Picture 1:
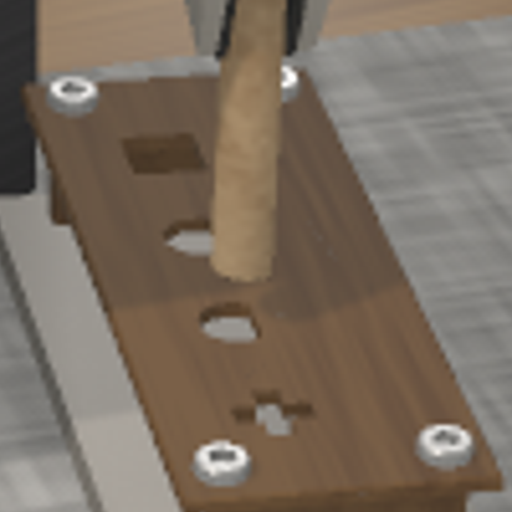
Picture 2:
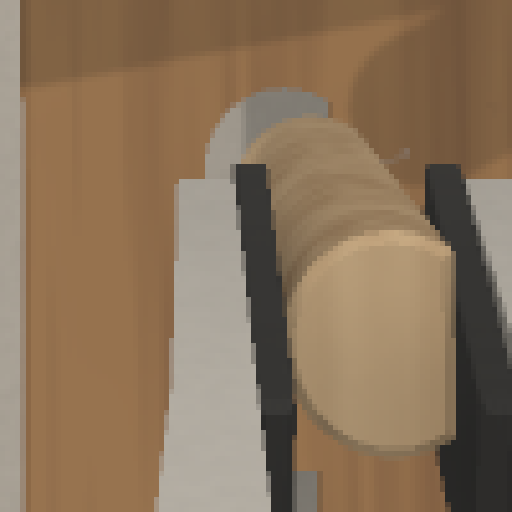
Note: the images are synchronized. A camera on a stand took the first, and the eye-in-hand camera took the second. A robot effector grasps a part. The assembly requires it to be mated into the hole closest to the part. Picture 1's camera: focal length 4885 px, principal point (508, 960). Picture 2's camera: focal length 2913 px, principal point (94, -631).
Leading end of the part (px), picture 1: (245, 265)
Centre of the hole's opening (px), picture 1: (235, 321)
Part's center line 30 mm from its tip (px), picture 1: (257, 31)
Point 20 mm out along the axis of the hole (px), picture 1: (242, 169)
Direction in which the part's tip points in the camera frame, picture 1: [-0.08, 0.78, 0.62]
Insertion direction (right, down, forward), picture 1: [-0.08, 0.78, 0.62]
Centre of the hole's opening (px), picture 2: (284, 170)
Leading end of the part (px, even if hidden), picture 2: (311, 196)
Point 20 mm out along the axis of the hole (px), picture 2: (312, 223)
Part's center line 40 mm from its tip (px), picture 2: (390, 340)
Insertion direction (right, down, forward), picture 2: [0.00, 0.15, 0.99]
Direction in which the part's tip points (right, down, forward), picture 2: [0.00, 0.15, 0.99]
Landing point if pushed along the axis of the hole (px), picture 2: (300, 177)
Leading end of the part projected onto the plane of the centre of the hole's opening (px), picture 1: (242, 323)
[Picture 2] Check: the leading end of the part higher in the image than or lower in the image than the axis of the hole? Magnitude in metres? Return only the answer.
Lower, 0.0004 m
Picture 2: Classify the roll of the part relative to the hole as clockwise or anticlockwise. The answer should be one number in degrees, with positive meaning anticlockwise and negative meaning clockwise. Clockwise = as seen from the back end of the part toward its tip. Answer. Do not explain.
-1
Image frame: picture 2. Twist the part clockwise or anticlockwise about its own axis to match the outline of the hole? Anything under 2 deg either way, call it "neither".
neither
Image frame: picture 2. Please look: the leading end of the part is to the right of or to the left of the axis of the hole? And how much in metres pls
Right, 0.0009 m
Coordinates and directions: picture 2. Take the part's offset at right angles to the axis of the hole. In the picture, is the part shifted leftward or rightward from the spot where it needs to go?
It's shifted rightward.
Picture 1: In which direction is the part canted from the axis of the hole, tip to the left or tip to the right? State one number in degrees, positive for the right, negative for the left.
0
